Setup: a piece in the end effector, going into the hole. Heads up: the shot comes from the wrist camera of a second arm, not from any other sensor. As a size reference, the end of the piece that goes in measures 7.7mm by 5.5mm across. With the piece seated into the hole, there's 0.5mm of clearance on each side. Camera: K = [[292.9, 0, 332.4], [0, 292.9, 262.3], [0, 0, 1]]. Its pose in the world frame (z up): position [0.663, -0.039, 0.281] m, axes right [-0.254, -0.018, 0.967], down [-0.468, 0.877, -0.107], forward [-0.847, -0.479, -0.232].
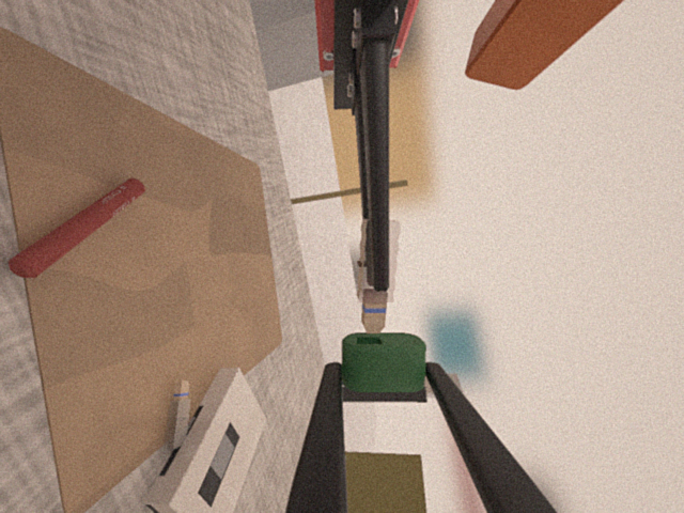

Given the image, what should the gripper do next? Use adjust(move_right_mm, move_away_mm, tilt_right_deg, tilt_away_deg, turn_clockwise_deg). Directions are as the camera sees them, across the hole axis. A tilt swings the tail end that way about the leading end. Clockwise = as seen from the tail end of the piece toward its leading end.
adjust(-1.2, -1.5, -3, 4, 6)
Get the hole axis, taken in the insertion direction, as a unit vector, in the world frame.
[-0.56, 0.82, -0.13]
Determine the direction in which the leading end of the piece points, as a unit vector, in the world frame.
[-0.61, 0.77, -0.19]
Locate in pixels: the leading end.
(372,331)
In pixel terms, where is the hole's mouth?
(368,340)
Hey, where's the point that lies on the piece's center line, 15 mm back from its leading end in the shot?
(375,292)
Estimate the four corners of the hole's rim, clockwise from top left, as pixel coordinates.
(356,336), (379,336), (382,343), (357,343)
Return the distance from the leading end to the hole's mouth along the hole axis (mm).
2.7 mm
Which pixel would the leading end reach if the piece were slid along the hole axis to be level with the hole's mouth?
(372,338)
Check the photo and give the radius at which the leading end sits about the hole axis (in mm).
2.0 mm
